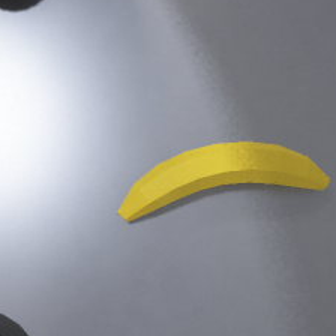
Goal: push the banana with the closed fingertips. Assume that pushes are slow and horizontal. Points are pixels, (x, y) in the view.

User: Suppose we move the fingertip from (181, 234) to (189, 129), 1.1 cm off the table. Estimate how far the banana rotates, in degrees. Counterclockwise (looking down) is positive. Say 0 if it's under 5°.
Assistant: -51
